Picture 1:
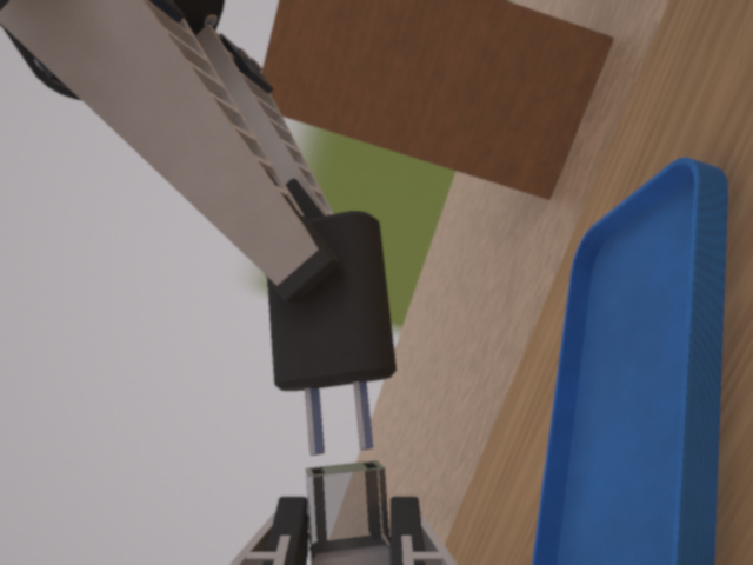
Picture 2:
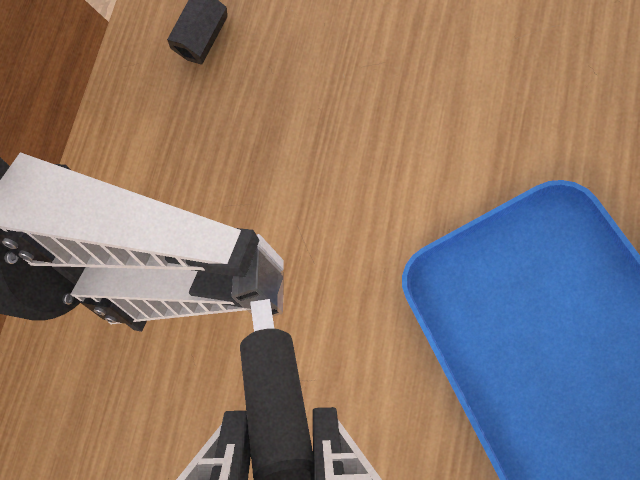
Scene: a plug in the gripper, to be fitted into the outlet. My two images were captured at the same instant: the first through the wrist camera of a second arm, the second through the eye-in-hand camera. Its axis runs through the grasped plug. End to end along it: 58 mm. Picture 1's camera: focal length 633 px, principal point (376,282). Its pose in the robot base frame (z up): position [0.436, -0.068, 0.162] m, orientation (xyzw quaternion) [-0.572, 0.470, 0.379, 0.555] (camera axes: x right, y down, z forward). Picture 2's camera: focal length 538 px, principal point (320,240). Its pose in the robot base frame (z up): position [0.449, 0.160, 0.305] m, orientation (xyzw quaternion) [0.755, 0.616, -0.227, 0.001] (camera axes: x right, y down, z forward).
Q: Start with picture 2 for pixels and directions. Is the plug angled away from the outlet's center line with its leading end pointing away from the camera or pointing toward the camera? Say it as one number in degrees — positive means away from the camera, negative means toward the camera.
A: +6

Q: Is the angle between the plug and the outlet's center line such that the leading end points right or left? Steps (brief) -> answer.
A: Leading end at (261,312)
50 mm back along its center line: (282,460)
If it were straight, that would be at (256,469)
The difference has a component of 25.5 px right
At about 3.68 px/mm, that's 25.5 / 3.68 = 6.9 mm
Its rear end leans asin(6.9 / 50) = 8° that way, so its leading end points left
Answer: Left

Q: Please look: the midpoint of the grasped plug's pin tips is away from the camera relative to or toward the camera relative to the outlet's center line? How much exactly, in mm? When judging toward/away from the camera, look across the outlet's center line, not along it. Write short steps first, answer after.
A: Picture 2: leading end at (261,312), outlet at (257,305)
Picture 1: leading end at (341,452), outlet at (344,468)
Let g be the gap along the axis, d the offset away from picture 2's camera, and s the offset to the right in picture 2
s ≈ 1.2 mm
In picture 2 it looks 2.4 mm out along the axis: 0.85 g + 0.53 d = 2.4
In picture 1 it looks -0.3 mm across the axis (right is positive): 0.91 d + 0.42 s = -0.3
Solving: g = 3.4 mm, d = -0.9 mm
Answer: 0.9 mm toward

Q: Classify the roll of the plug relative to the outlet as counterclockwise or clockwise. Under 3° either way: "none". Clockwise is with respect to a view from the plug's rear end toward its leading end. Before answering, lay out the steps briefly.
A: Across its leading end, its midline runs from (251,313) to (270,311)
Matched to the outlet, that would run from (253,316) to (269,308)
So it's rolled about 27° clockwise
Answer: Clockwise

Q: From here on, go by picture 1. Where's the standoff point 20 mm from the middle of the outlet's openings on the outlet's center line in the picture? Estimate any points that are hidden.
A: (339,383)

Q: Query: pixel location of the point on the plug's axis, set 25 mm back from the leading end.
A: (332,349)

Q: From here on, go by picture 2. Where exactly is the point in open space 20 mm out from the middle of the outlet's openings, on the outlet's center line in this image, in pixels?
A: (255,359)

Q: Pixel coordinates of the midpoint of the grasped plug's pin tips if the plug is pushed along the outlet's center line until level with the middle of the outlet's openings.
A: (261,303)

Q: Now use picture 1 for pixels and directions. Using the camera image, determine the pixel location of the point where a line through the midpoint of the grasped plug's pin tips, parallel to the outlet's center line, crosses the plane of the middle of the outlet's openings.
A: (342,467)
